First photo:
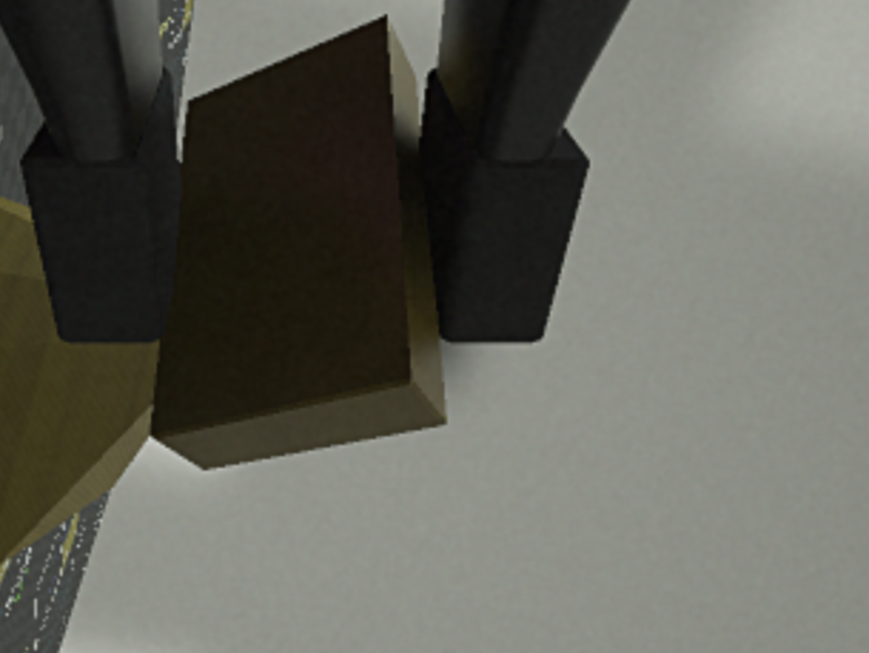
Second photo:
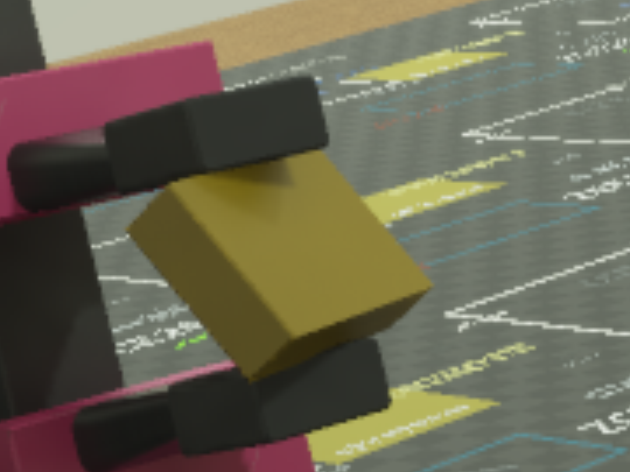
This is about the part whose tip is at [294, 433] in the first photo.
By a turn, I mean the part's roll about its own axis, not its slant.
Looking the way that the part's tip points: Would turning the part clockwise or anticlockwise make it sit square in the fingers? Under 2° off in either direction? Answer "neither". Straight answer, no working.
Anticlockwise
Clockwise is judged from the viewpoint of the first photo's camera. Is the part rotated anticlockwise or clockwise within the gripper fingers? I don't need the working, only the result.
Anticlockwise
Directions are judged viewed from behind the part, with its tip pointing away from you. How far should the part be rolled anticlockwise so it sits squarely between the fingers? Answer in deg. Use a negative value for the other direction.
+28.3
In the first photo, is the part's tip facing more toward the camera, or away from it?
Toward
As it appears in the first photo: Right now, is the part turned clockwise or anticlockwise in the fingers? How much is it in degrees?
Anticlockwise, 28.3°
